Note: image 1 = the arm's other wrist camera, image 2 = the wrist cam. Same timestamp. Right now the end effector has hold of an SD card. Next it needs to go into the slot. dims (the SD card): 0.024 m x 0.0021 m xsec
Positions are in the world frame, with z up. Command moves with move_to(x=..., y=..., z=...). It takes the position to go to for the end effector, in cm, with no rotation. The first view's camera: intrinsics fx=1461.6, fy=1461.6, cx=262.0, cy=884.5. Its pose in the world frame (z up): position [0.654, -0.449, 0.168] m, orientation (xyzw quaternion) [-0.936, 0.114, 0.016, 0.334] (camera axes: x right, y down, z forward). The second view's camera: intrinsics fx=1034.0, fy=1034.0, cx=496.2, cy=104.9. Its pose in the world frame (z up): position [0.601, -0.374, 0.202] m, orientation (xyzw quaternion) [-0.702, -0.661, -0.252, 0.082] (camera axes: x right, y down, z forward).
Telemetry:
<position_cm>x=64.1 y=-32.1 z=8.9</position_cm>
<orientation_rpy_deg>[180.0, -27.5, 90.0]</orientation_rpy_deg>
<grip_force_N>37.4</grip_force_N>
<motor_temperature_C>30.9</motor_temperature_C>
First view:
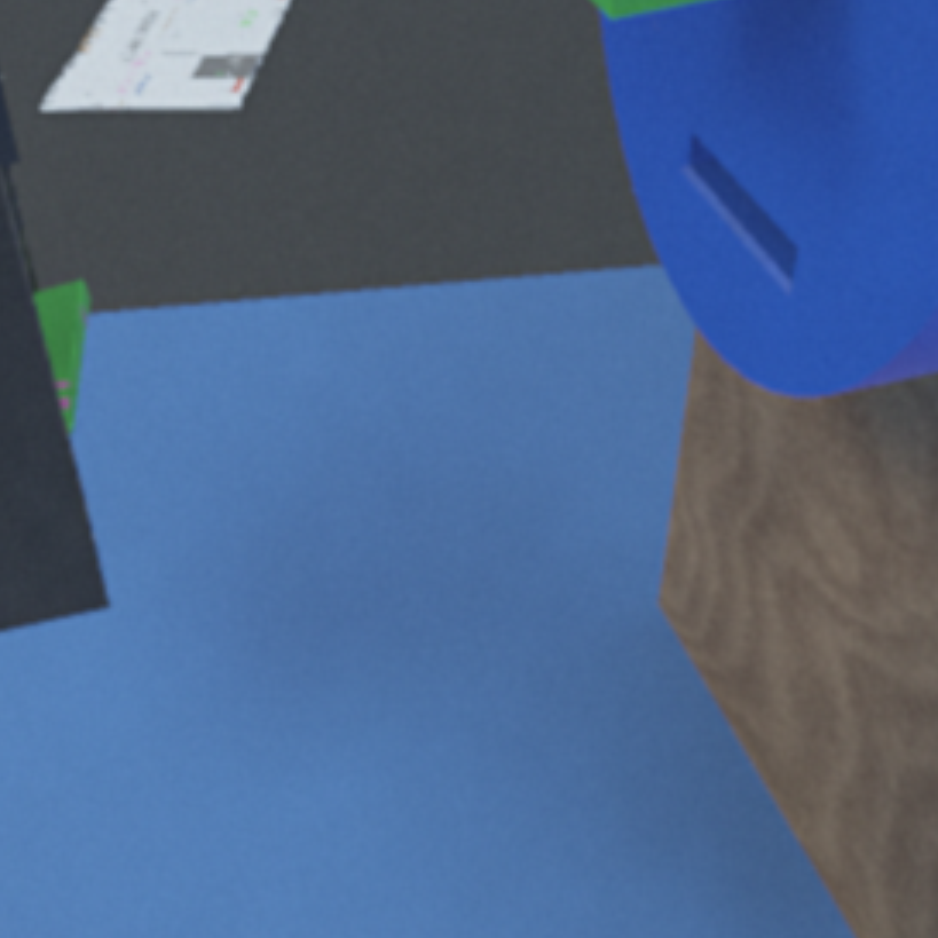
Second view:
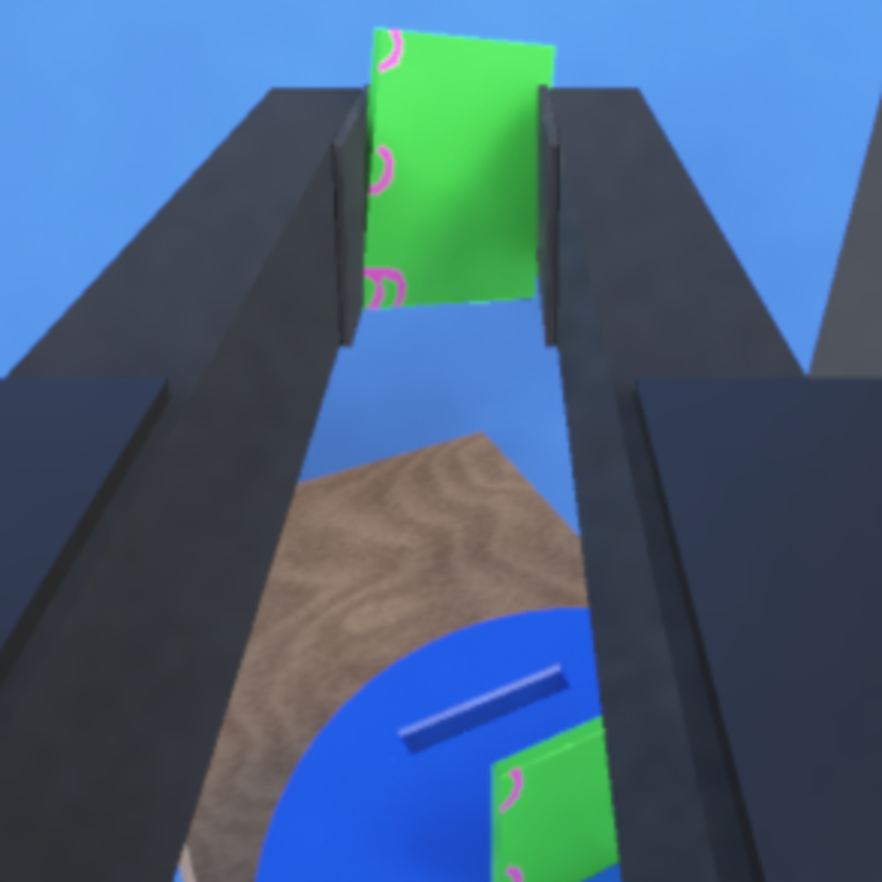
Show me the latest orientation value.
[180.0, -27.5, 90.0]

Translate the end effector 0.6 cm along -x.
move_to(x=63.5, y=-32.1, z=8.9)

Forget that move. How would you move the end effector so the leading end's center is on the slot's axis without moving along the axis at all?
move_to(x=64.1, y=-31.4, z=8.6)
